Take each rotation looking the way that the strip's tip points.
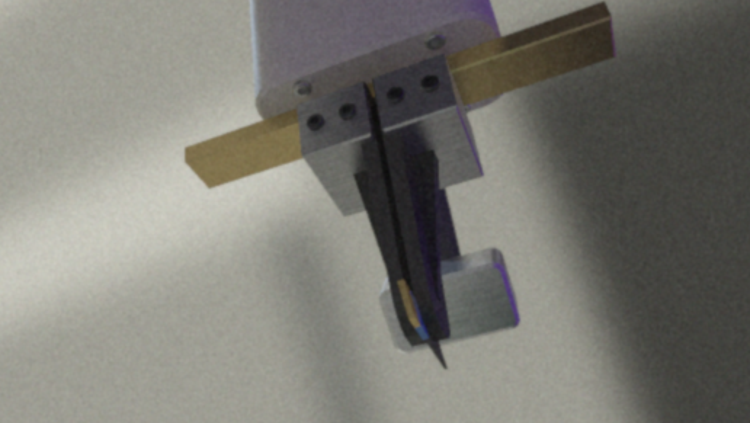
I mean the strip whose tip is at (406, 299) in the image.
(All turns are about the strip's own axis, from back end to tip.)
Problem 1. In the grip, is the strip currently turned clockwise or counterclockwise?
Clockwise
